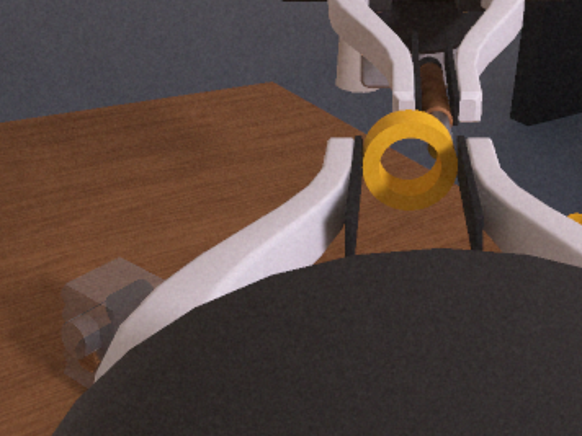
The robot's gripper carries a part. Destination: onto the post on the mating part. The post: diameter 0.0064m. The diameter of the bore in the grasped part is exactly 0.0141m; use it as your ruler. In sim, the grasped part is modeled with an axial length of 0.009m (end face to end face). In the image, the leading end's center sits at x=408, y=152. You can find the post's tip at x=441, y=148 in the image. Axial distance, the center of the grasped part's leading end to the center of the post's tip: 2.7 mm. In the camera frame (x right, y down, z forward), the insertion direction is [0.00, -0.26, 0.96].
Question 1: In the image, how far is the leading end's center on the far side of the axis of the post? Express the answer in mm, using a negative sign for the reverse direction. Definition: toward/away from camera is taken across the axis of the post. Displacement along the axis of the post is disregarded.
-0.9

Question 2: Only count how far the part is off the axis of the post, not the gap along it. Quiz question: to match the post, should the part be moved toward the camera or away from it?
Away from it

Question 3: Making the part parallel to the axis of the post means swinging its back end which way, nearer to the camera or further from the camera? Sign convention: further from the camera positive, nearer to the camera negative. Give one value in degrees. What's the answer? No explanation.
0
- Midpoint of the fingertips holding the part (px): x=409, y=153
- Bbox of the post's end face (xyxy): [427, 135, 454, 160]
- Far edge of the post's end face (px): x=442, y=160
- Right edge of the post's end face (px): x=454, y=146
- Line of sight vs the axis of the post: 22°
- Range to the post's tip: 19.0 cm
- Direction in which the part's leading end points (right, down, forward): [-0.04, -0.27, 0.96]
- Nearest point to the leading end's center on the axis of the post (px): x=441, y=152
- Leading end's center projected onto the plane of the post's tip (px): x=407, y=147
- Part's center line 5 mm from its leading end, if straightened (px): x=408, y=160
